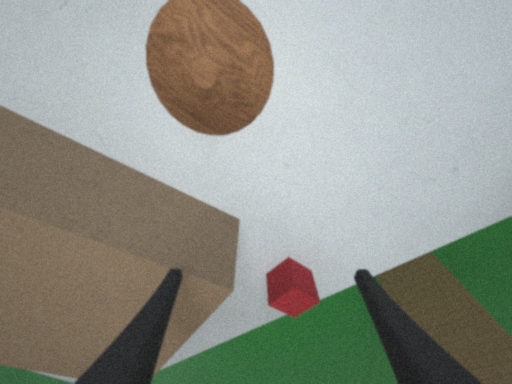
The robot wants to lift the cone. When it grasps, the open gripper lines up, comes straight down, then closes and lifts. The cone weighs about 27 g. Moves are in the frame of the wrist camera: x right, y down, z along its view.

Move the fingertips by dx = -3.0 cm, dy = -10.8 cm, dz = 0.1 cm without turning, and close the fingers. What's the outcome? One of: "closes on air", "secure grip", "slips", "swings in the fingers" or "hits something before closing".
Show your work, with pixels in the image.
Open fingertips: [129, 75] and [301, 79]
Their height above the table: 1.9 cm
Way in: clear.
The fingers overlap it by 0.4 cm from their tips.
They meet a corner or a slope.
That's too steep for friction to hold.
Answer: slips
